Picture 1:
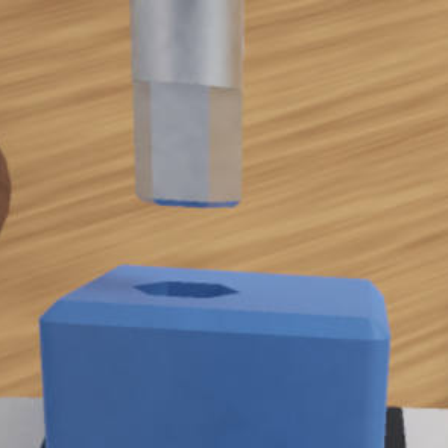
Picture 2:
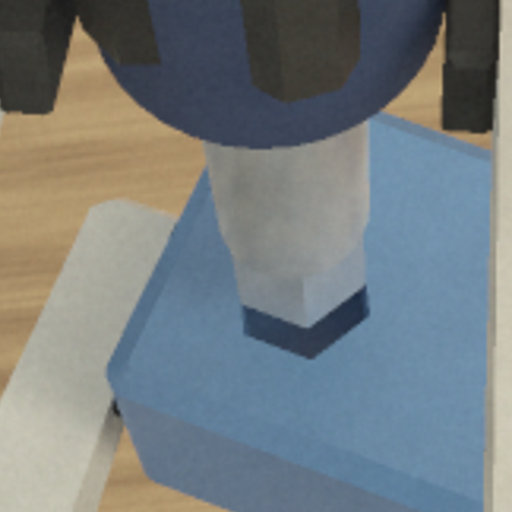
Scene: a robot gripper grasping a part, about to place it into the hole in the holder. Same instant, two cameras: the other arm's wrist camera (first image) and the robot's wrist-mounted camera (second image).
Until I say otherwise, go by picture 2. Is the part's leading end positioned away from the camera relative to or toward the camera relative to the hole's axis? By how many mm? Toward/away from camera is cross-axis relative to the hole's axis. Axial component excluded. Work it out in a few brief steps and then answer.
Picture 2: tip at (299, 263), hole at (303, 290)
Picture 1: tip at (188, 204), hole at (186, 289)
Let g be the gap along the axis, d the offset away from picture 2's camera, and s the offset to the right in picture 2
s ≈ -0.1 mm
In picture 2 it looks 1.8 mm out along the axis: 0.34 g + 0.94 d = 1.8
In picture 1 it looks 7.6 mm out along the axis: 0.99 g + 0.15 d + 0.05 s = 7.6
Solving: g = 7.8 mm, d = -0.9 mm
Answer: toward, 0.9 mm
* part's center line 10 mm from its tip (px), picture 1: (187, 85)
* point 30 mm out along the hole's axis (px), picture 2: (284, 110)
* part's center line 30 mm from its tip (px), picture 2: (278, 65)
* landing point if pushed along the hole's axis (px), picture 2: (303, 303)
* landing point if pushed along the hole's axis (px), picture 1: (189, 291)
